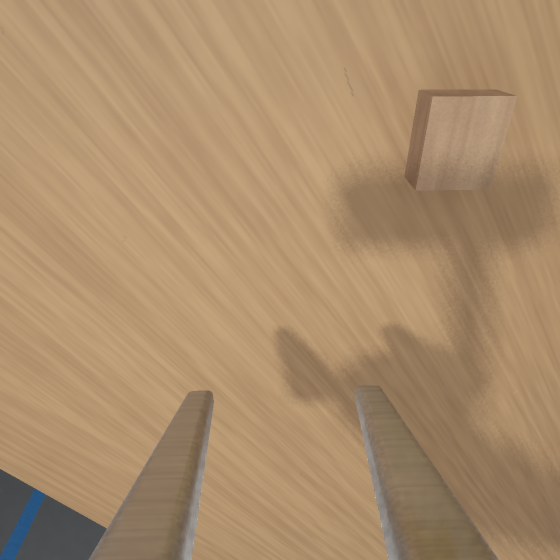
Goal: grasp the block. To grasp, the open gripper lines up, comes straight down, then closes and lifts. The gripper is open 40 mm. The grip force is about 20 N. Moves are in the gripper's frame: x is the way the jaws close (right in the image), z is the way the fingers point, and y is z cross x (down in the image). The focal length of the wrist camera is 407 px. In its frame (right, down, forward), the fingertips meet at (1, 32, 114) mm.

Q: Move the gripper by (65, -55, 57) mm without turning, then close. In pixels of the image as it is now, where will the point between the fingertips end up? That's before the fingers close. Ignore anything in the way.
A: (475, 137)

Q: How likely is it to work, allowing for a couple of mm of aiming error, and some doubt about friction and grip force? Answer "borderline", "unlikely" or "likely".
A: borderline
